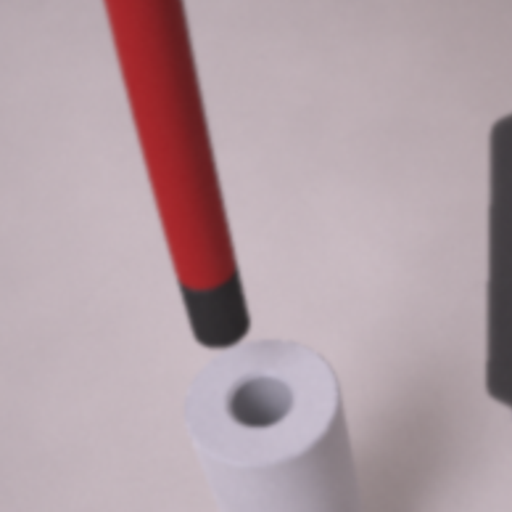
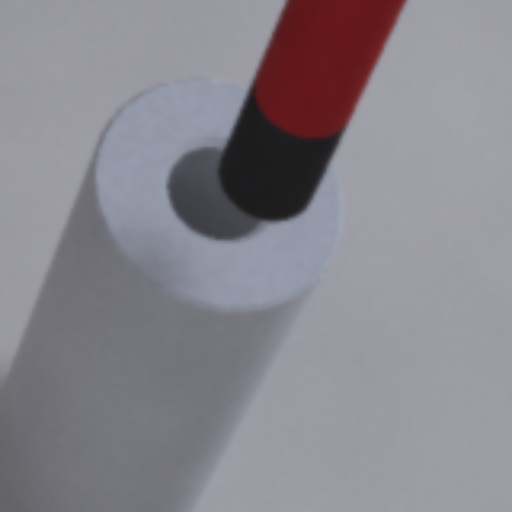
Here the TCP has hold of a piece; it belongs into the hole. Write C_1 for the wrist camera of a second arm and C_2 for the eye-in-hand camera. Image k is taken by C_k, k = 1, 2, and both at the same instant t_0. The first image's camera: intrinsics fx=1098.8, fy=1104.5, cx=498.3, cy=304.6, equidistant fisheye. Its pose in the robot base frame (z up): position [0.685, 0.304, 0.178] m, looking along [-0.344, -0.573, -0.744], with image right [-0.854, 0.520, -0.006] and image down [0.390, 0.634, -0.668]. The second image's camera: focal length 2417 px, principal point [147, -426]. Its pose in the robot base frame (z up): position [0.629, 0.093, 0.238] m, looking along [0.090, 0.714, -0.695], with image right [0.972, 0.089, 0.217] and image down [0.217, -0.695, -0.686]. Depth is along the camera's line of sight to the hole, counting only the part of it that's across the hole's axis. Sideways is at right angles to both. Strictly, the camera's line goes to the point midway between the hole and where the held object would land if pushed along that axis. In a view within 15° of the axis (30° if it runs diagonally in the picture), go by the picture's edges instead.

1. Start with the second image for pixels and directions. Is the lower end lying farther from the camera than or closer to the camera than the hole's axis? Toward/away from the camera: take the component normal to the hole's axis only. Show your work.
The second image: lower end at [263, 184], hole at [219, 188]
The first image: lower end at [222, 330], hole at [260, 398]
Let g be the gap along the axis, d the offset away from the second image's camera, and s the offset to the right in the second image
s ≈ 3.2 mm
In the second image it looks 2.0 mm out along the axis: 0.55 g + 0.84 d - 0.01 s = 2.0
In the first image it looks 10.5 mm out along the axis: 0.63 g - 0.77 d + 0.1 s = 10.5
Solving: g = 10.6 mm, d = -4.5 mm
Answer: Closer
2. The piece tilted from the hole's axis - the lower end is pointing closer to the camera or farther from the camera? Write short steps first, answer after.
If it were straight, the piece would be seen about 34° from end-on
It's seen about 36° from end-on
Its top leans 36 - 34 = 2° farther from the camera, so its lower end points closer to the camera
Answer: Closer
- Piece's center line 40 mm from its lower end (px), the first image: [166, 103]
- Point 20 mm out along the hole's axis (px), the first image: [234, 304]
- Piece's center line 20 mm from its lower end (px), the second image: [326, 43]
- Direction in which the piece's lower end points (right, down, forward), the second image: [-0.21, 0.71, 0.67]
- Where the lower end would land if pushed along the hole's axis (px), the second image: [233, 246]
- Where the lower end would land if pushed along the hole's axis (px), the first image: [236, 377]
